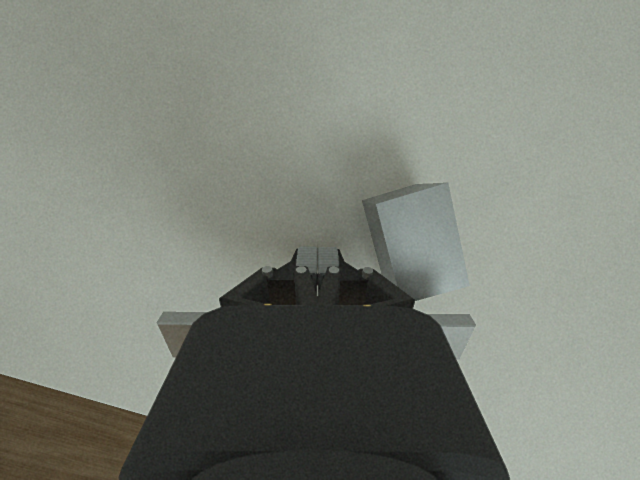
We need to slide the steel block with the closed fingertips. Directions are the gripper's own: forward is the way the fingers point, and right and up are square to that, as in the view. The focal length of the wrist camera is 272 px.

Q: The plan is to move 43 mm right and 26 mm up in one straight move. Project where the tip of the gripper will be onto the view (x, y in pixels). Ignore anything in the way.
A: (408, 220)

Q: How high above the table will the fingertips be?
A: 21 mm

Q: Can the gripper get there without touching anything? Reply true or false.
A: false

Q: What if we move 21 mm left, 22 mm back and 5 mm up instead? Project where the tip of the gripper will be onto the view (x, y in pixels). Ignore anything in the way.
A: (270, 283)

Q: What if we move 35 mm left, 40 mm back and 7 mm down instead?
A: (234, 335)

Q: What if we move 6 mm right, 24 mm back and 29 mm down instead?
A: (329, 336)
